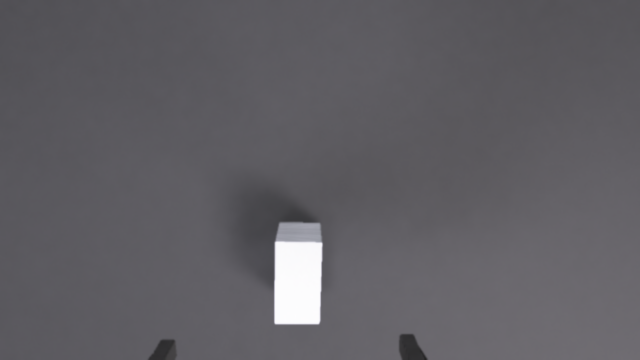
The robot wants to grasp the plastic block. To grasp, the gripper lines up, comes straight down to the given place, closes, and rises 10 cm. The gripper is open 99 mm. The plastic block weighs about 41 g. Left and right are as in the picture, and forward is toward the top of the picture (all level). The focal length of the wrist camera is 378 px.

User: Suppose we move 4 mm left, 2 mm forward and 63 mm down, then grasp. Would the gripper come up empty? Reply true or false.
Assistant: false

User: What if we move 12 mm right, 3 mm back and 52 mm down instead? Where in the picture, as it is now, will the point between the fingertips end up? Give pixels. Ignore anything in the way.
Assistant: [313, 290]
